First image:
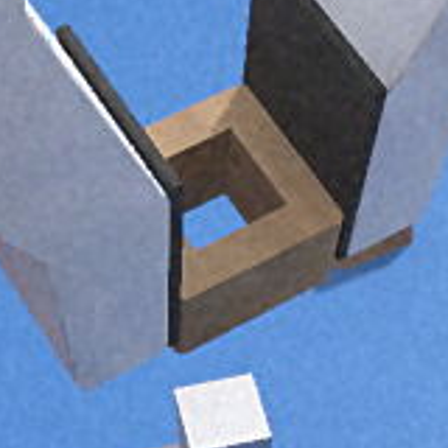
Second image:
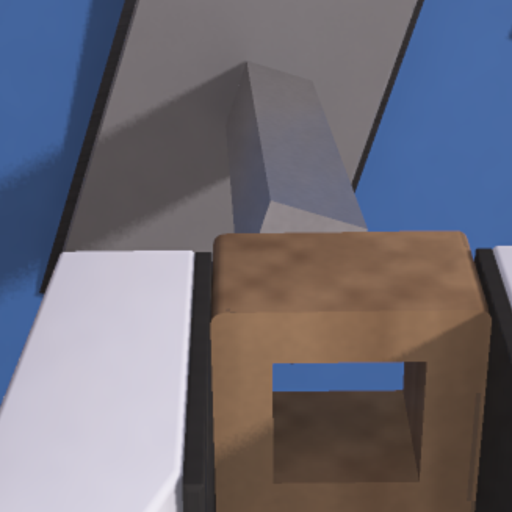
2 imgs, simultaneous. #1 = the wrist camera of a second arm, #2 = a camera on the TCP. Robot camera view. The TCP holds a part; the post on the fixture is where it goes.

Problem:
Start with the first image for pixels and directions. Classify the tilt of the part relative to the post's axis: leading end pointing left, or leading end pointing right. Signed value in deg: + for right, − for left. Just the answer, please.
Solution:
-4

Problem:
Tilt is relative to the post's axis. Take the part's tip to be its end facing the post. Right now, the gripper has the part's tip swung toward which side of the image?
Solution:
Left

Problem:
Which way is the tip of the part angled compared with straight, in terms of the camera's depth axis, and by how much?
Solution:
Away from the camera, 10°

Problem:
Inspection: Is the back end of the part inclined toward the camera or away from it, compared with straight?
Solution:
The back end is inclined 10° toward the camera.

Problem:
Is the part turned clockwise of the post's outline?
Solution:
No.

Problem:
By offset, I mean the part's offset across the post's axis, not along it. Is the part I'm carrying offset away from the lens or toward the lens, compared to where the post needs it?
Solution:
It's offset away from the lens.

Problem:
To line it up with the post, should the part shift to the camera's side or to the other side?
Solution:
the camera's side

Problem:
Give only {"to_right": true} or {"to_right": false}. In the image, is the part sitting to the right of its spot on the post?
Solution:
{"to_right": false}

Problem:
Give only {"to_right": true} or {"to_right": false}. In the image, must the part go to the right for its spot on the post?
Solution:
{"to_right": true}
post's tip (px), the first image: (222, 412)
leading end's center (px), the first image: (208, 251)
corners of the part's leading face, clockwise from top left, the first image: (86, 222), (236, 150), (332, 279), (178, 359)
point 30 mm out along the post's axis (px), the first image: (215, 225)
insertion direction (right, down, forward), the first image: [0.00, 0.52, 0.85]
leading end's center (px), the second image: (337, 335)
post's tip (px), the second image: (303, 261)
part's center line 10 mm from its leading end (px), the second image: (347, 419)
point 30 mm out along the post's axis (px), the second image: (335, 410)
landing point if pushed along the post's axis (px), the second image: (311, 231)
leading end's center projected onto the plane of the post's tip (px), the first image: (214, 393)

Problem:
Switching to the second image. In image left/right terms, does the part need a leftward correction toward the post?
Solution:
Yes
